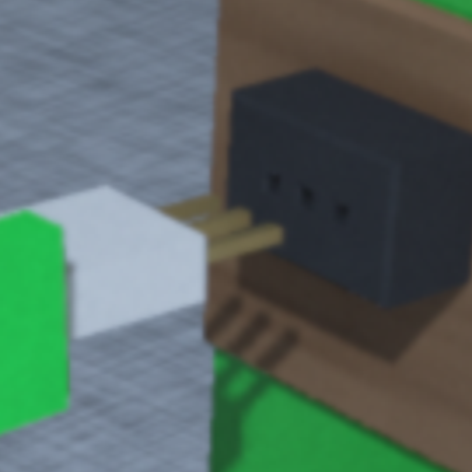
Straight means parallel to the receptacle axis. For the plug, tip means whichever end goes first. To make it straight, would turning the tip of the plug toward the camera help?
No
